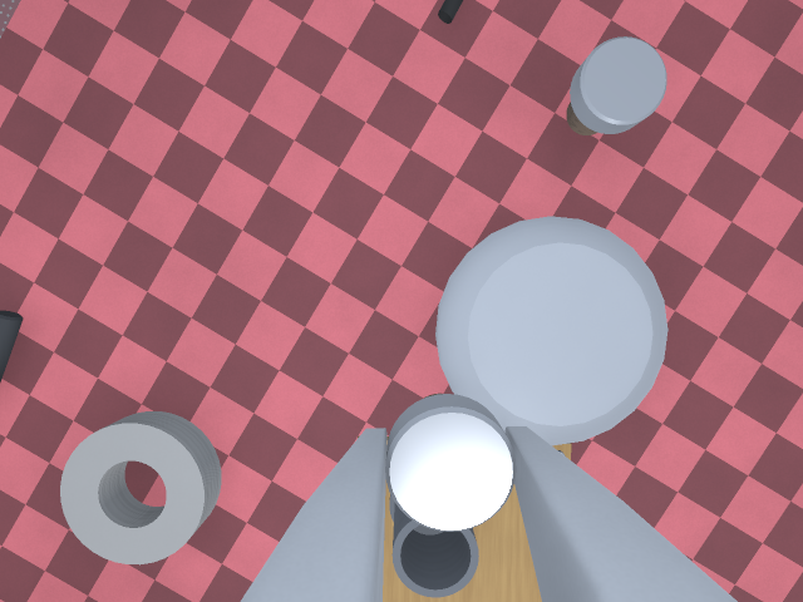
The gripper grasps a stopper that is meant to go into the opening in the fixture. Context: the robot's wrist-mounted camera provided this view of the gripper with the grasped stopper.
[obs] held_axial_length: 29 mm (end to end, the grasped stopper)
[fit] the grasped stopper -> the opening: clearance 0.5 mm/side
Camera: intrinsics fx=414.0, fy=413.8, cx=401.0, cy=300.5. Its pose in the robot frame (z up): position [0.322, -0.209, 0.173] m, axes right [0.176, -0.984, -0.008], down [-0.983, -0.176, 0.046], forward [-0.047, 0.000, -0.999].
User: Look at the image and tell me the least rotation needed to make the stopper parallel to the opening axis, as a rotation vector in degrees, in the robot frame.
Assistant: [-1, 3, 0]

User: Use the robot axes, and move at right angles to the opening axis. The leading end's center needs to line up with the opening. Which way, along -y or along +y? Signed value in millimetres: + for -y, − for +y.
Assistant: +7.2

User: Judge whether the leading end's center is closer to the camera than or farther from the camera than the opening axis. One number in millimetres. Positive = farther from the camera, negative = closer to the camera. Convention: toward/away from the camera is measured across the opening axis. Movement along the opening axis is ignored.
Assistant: -43.7

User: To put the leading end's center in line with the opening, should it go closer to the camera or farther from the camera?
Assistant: Farther

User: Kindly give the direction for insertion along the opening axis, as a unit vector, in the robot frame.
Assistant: [0.00, 0.00, -1.00]

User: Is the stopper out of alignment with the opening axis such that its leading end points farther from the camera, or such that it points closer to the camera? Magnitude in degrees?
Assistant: Closer, 3 degrees

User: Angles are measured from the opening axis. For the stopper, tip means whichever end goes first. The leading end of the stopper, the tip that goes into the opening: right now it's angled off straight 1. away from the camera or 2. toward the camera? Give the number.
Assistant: 2

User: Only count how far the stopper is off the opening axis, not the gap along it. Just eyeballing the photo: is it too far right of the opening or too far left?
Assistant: It's too far right.

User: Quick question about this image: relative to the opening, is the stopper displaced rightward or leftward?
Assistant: It's displaced rightward.

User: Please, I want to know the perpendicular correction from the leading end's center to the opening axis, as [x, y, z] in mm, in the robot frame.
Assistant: [-43.8, -7.2, 0.0]

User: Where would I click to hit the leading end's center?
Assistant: [439, 421]

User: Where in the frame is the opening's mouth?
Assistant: [435, 555]

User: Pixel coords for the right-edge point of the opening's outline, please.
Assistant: [470, 550]

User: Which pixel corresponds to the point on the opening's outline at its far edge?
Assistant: [440, 589]

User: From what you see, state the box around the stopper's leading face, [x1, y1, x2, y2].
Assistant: [410, 393, 468, 449]

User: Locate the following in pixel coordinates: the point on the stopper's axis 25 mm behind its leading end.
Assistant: [449, 463]

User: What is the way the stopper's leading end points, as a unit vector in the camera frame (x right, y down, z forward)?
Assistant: [0.00, -0.10, 1.00]

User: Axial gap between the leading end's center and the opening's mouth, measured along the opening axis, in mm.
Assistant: 5.8 mm

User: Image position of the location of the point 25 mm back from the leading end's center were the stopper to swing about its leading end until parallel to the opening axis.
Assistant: [448, 458]

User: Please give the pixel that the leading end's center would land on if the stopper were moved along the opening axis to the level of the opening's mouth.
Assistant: [438, 415]

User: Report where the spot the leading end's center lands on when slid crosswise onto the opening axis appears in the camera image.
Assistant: [437, 568]
